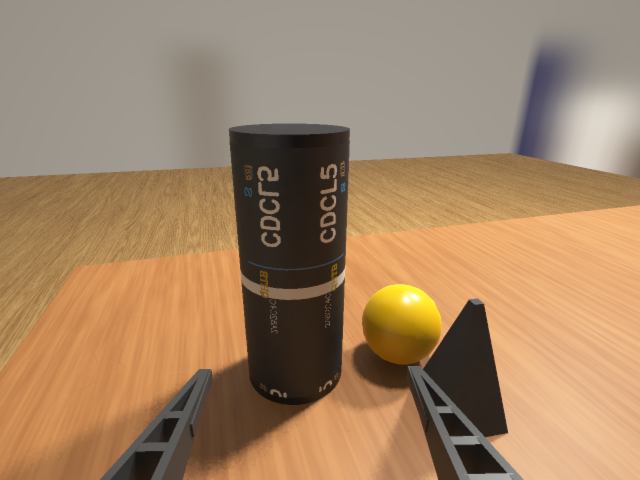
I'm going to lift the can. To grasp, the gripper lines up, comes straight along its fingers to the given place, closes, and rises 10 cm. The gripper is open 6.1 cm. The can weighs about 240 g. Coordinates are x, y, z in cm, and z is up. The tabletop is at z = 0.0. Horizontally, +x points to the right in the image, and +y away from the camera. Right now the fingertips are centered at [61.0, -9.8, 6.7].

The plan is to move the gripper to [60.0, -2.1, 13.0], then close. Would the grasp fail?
No
